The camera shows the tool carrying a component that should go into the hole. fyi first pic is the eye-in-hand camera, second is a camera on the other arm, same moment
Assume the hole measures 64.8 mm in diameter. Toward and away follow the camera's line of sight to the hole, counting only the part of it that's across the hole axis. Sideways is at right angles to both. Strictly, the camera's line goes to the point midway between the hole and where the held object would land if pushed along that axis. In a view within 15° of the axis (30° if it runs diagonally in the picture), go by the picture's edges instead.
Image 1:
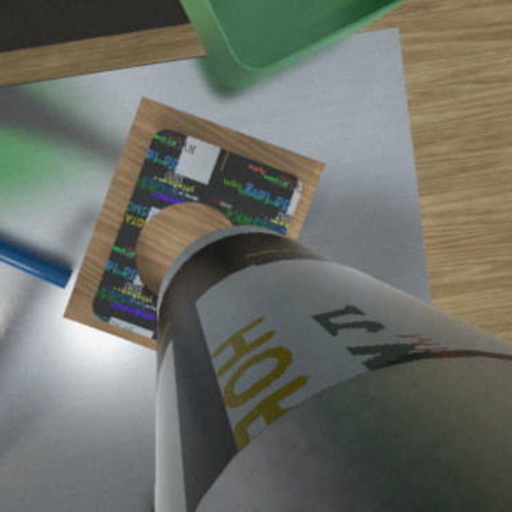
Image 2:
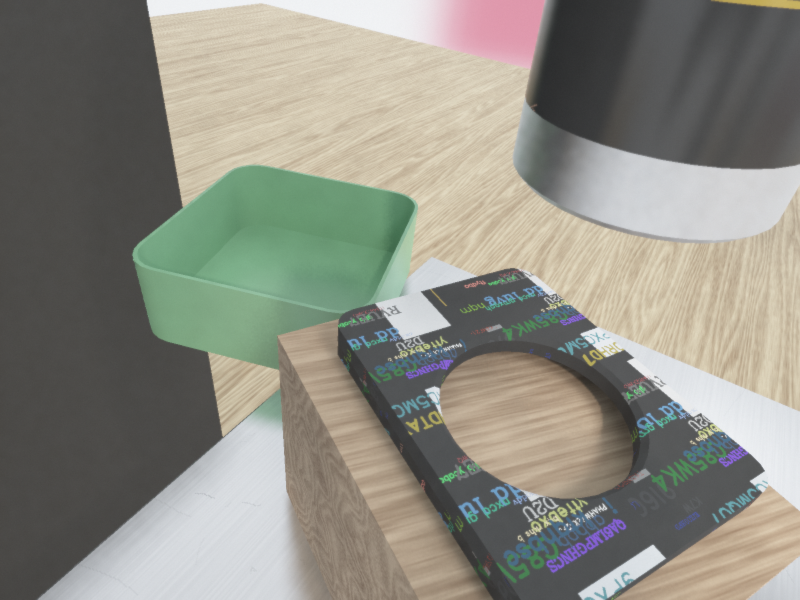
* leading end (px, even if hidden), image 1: (241, 309)
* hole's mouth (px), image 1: (189, 257)
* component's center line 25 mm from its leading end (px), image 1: (262, 342)
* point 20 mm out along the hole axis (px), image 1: (193, 267)
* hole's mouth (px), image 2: (539, 403)
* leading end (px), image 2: (636, 182)
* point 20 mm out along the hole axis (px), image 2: (556, 359)
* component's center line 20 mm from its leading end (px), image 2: (666, 100)
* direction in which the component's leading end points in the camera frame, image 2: [-0.06, 0.79, 0.61]
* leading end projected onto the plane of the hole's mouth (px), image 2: (552, 384)
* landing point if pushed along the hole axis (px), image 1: (208, 255)
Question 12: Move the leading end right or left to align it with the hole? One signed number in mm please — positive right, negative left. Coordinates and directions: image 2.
-2
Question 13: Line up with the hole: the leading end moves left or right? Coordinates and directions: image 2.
left
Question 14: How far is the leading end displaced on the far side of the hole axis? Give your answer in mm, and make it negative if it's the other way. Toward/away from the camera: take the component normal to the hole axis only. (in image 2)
+11
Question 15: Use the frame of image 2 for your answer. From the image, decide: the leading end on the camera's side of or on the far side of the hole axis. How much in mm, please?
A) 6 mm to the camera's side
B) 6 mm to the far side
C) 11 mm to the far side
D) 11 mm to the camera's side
C
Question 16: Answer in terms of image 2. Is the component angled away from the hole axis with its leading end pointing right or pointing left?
right
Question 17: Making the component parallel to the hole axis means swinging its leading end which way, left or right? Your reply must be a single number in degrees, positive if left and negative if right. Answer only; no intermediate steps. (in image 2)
+2
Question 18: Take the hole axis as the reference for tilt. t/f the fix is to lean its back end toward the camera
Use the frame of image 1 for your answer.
false
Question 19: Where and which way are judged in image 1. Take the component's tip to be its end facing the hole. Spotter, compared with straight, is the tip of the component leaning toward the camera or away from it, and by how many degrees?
Away from the camera, 2°
